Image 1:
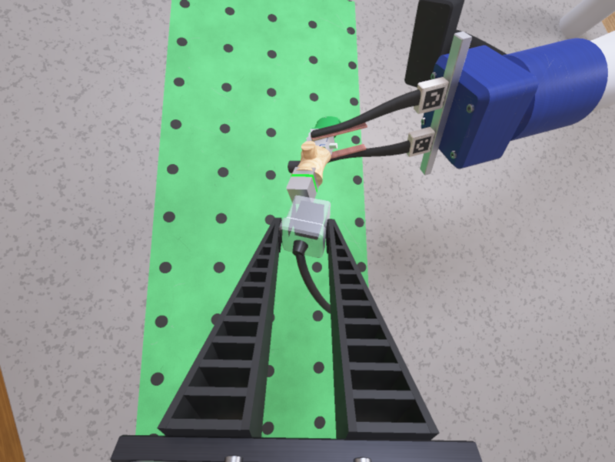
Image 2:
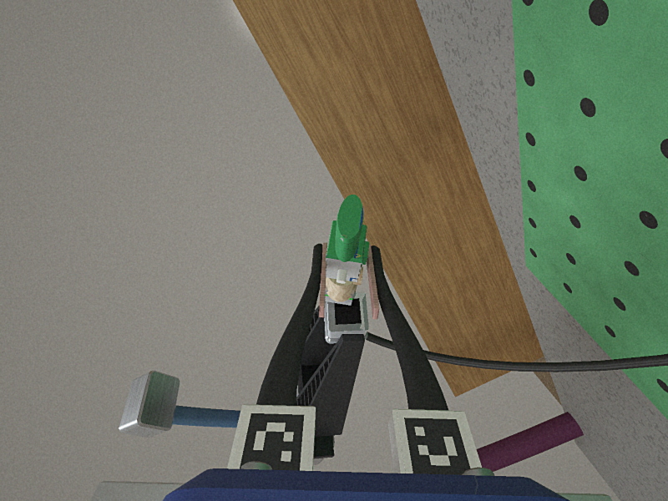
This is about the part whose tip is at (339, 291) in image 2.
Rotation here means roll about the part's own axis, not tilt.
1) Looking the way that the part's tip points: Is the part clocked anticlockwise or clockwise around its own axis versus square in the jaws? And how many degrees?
7.0 deg clockwise
